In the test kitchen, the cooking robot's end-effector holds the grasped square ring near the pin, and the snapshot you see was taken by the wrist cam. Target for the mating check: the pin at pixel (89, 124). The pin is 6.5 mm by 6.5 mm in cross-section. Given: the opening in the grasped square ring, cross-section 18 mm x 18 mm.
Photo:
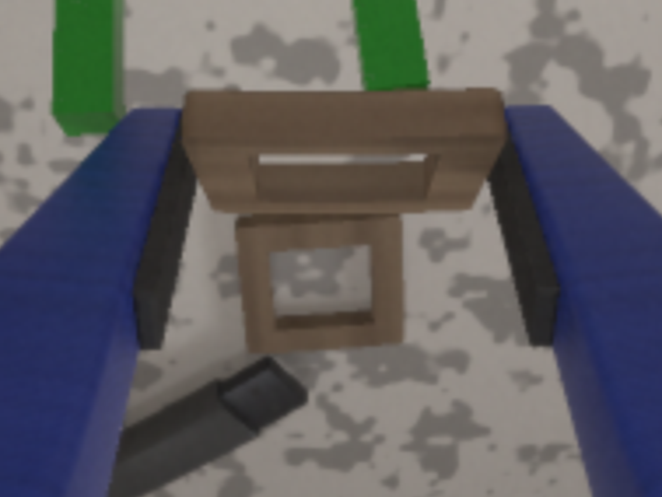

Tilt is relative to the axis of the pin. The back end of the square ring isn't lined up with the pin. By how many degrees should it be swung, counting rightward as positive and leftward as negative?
+6.0°
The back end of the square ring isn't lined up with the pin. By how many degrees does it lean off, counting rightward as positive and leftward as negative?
-6.0°
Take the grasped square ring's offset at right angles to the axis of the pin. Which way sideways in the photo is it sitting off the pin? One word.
right
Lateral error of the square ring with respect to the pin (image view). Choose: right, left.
Right
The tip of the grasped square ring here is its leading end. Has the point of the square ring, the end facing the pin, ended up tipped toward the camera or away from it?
Toward the camera
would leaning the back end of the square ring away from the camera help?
no
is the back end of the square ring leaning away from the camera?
yes
